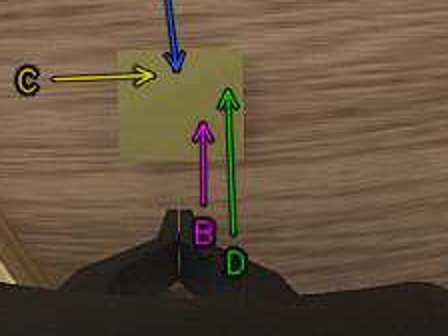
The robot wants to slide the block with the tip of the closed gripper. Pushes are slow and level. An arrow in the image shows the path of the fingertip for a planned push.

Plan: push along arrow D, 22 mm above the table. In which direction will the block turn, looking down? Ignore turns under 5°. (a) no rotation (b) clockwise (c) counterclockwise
c
